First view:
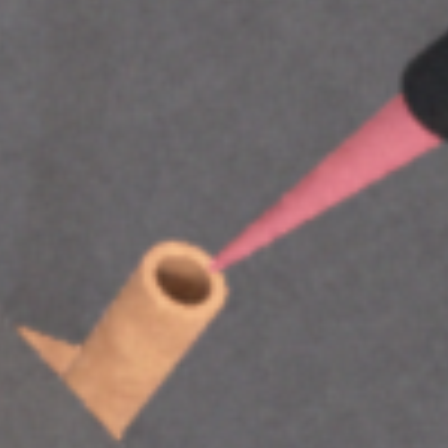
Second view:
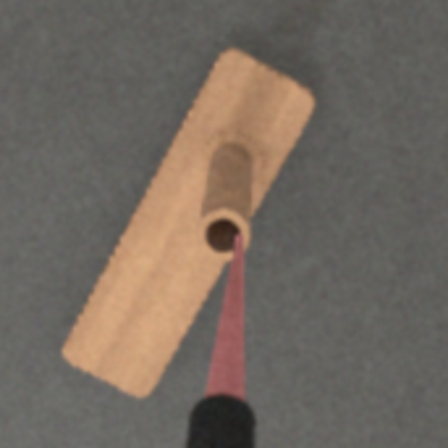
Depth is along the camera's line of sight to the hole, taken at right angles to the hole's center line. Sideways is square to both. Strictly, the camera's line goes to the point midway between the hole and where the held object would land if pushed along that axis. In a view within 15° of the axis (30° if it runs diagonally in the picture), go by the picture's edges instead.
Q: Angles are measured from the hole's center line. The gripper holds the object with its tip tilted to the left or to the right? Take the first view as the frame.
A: The tip is tilted to the left.
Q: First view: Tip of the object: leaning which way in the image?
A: Left
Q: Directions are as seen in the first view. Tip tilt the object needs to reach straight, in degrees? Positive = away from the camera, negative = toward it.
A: -8°
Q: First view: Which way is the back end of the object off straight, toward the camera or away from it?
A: Toward the camera, by 8°.
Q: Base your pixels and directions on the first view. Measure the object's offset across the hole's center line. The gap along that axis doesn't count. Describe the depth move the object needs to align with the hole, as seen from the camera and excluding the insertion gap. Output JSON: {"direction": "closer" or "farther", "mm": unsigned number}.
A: {"direction": "closer", "mm": 2.6}
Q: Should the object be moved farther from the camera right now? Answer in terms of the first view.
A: No
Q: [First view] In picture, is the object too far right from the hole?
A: Yes
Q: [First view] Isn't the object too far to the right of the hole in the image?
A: Yes
